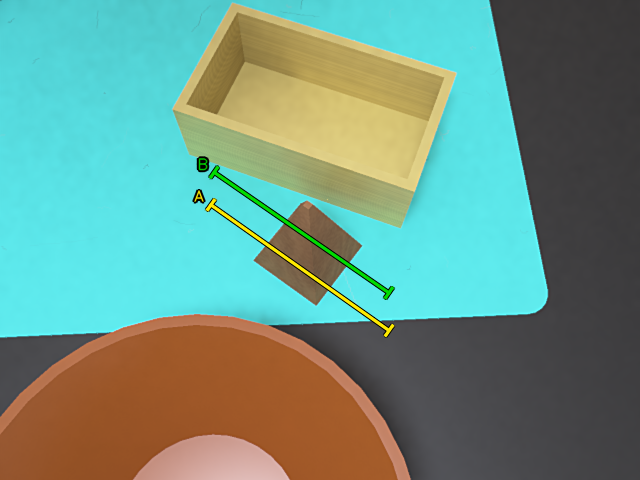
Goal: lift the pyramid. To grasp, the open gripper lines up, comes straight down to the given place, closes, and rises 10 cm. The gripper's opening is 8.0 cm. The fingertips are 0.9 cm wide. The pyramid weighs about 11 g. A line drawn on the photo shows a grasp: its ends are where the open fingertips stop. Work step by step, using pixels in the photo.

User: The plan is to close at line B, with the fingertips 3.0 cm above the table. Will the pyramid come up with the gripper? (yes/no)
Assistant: Open fingertips: [214, 172] and [388, 292]
Way in: clear.
The fingers overlap it by 1.7 cm from their tips.
Width at the pads: 1.2 cm
Once gripped, the pads press on it about 20° from head-on.
Weight: about 11 g
Center of mass: [308, 241], 0.3 cm horizontally from the middle of where it's gripped
The pads can hold that.
Answer: yes
